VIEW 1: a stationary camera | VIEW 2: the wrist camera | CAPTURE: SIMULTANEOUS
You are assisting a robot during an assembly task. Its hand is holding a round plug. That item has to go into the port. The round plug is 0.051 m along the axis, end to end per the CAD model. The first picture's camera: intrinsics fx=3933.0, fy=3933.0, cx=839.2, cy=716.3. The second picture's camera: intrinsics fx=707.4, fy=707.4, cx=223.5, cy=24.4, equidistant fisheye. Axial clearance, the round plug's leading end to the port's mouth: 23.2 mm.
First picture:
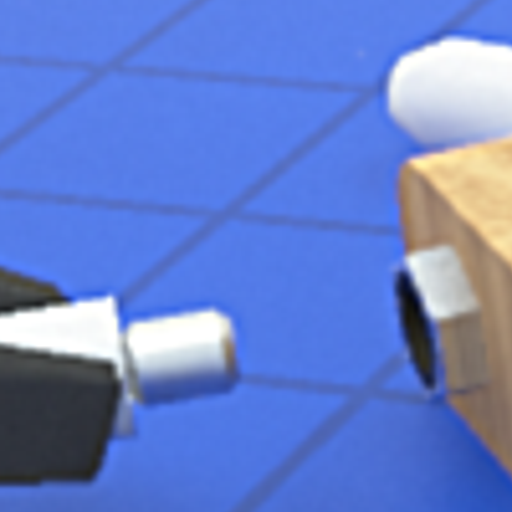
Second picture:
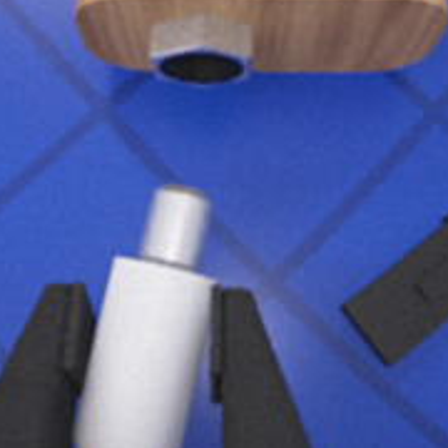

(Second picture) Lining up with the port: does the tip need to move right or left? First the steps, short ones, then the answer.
Tip at (186, 191), port at (201, 68)
Gap along the axis ≈ 23.2 mm
Pushed straight in, it lands at (189, 63)
Its miss has a component of 12.2 px left
Scale that way ≈ 5.53 px/mm
Offset = 12.2 / 5.53 = 2.2 mm
Final answer: right

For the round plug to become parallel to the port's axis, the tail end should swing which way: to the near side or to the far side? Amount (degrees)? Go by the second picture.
near side, 1°

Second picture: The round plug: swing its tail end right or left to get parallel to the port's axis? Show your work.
Tip at (186, 191)
30 mm back along its center line: (144, 364)
If it were straight, that would be at (182, 369)
The difference has a component of 37.9 px left
At about 6.23 px/mm, that's 37.9 / 6.23 = 6.1 mm
Its tail end leans asin(6.1 / 30) = 12° that way, so its tip points right
Final answer: right

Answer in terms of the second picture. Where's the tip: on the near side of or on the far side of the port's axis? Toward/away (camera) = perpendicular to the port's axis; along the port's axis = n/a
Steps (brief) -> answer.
The second picture: tip at (186, 191), port at (201, 68)
The first picture: tip at (235, 349), port at (416, 330)
Let g be the gap along the axis, d the offset away from the second picture's camera, and s the offset to the right in the second picture
s ≈ -2.2 mm
In the second picture it looks 20.7 mm out along the axis: 0.93 g + 0.37 d = 20.7
In the first picture it looks -3.2 mm across the axis (down is positive): 0.88 d + 0.47 s = -3.2
Solving: g = 23.2 mm, d = -2.5 mm
Final answer: near side
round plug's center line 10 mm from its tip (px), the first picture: (156, 363)
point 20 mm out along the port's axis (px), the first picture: (267, 368)
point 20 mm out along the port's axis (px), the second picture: (199, 175)
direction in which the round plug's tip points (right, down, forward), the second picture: [0.21, -0.89, 0.41]
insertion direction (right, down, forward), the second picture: [0.01, -0.91, 0.43]
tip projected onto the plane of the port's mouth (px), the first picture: (408, 306)

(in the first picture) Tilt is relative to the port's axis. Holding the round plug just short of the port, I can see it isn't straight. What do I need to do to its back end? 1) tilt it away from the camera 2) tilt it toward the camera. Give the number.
2
